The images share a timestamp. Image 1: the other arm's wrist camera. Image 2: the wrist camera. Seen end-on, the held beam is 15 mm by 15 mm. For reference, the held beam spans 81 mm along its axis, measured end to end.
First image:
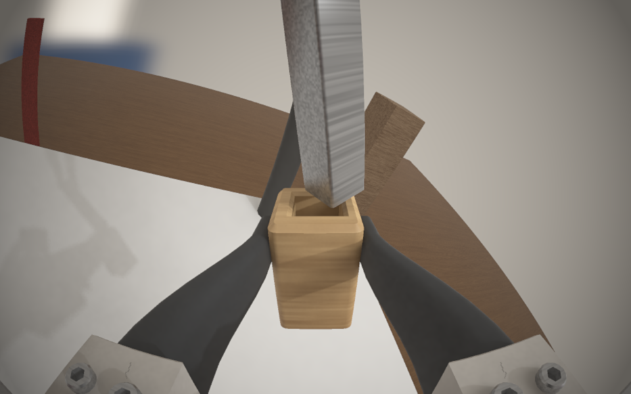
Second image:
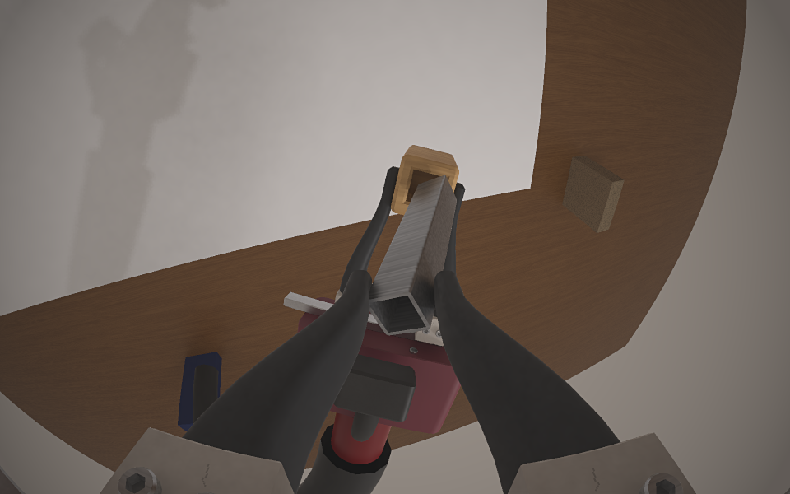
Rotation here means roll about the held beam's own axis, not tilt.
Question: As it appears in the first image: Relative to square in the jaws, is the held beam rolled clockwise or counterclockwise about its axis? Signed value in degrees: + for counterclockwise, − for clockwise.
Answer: +27
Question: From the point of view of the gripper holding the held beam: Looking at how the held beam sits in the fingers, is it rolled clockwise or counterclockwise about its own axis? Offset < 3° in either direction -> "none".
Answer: Counterclockwise
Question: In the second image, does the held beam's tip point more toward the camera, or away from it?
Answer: Away
